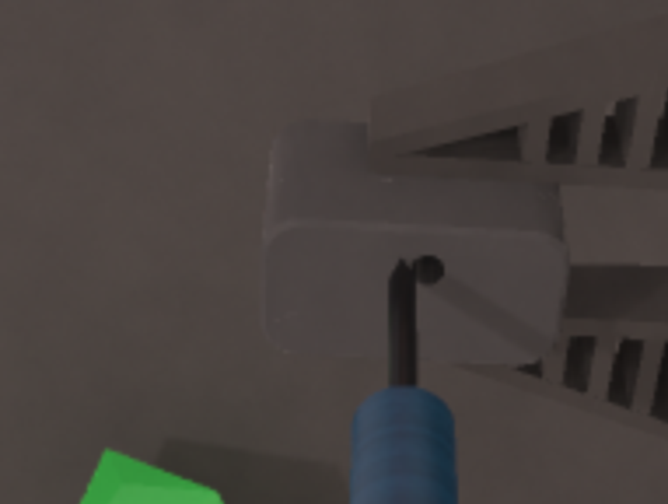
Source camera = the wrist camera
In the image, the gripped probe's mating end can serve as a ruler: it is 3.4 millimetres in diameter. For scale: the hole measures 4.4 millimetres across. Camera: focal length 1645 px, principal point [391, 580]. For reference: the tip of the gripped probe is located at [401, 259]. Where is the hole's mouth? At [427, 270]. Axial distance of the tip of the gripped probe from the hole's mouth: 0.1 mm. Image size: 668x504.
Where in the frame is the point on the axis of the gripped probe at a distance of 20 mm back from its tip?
[402, 352]
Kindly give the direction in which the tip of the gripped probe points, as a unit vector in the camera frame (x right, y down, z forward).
[0.00, -0.68, 0.73]
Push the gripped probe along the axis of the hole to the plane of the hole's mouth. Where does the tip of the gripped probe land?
[401, 259]
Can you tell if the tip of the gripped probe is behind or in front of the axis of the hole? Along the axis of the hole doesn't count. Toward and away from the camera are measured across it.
in front
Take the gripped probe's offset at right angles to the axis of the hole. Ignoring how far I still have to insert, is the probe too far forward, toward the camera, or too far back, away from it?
It's too far forward.
